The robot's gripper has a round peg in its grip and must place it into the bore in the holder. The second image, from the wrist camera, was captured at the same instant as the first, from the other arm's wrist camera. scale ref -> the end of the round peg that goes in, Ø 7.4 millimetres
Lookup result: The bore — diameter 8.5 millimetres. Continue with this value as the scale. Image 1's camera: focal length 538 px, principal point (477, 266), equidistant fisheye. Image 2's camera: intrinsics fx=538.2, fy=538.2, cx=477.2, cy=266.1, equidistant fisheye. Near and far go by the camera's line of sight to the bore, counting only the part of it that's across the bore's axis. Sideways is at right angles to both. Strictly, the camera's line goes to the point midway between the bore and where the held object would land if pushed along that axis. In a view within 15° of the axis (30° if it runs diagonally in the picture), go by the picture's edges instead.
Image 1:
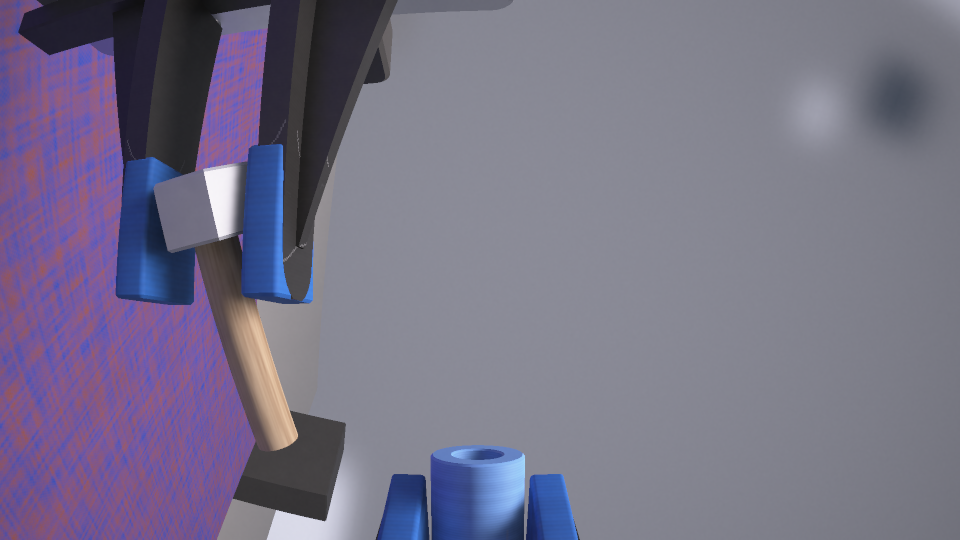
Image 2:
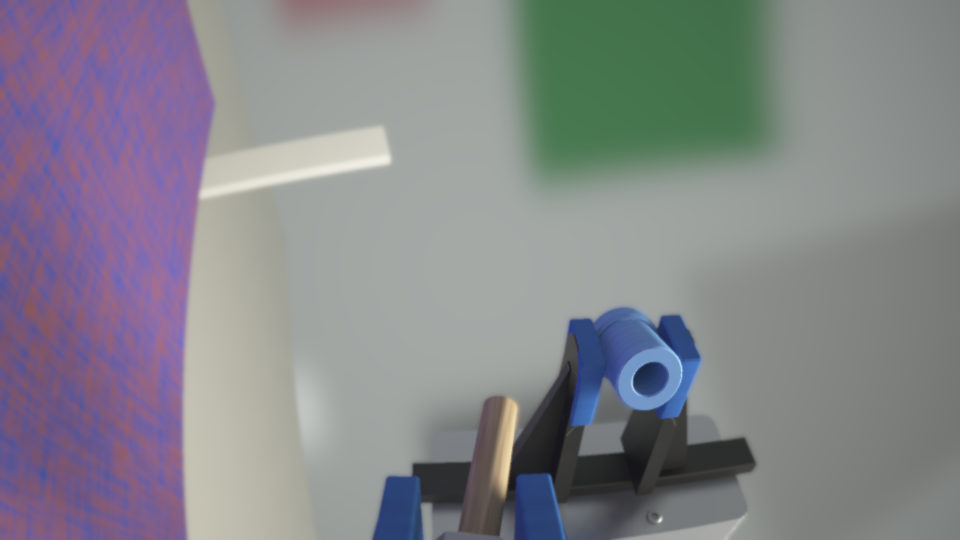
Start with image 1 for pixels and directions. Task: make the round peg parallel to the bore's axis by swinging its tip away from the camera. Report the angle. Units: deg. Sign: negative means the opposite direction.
-16
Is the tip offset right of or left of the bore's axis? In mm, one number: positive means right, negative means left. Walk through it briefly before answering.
Tip at (278, 440), bore at (477, 453)
Gap along the axis ≈ 1.7 mm
Pushed straight in, it lands at (278, 450)
Its miss has a component of 201.5 px left
Scale that way ≈ 5.92 px/mm
Offset = 201.5 / 5.92 = 34.0 mm
Answer: -34.0
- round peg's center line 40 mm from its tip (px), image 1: (208, 209)
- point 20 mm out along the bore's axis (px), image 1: (477, 337)
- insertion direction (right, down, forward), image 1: [0.00, 0.99, -0.13]
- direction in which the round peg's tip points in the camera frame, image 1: [0.20, 0.96, 0.19]
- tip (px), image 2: (500, 407)
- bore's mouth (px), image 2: (650, 379)
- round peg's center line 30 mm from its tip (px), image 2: (479, 528)
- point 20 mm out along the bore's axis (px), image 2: (684, 424)
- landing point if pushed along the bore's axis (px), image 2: (499, 403)
